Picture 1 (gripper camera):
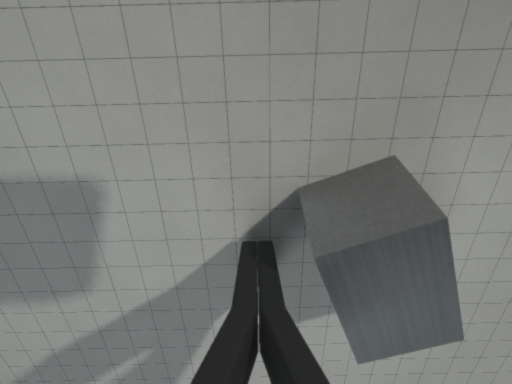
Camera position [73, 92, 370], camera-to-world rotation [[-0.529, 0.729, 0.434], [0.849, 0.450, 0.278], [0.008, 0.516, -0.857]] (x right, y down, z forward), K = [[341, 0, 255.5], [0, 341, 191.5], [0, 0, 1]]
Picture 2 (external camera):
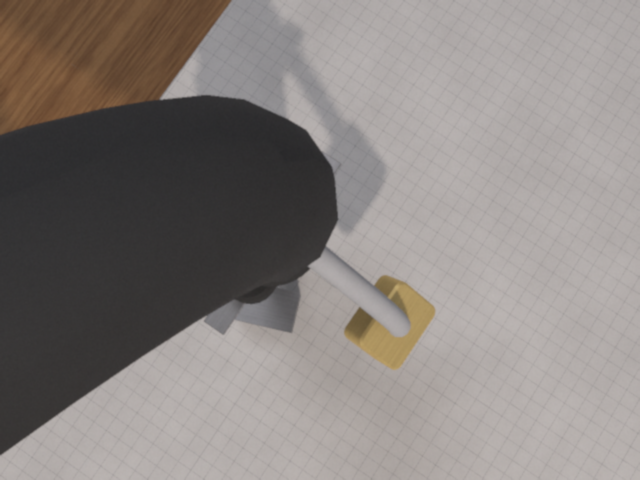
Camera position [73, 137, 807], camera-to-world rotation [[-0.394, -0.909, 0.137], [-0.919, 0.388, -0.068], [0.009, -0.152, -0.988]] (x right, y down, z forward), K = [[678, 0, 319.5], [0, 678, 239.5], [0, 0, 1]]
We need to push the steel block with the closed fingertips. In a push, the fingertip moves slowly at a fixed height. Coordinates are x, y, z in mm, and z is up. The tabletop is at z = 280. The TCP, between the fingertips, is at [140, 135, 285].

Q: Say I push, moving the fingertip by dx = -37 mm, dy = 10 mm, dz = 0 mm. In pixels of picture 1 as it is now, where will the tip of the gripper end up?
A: [354, 197]

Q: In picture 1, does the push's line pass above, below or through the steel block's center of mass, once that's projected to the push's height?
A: Above it

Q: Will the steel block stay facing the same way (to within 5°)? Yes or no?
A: No

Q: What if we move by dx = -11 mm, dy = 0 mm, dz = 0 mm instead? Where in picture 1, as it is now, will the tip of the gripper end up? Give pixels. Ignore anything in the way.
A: [276, 242]

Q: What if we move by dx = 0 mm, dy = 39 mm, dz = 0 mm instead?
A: [348, 306]
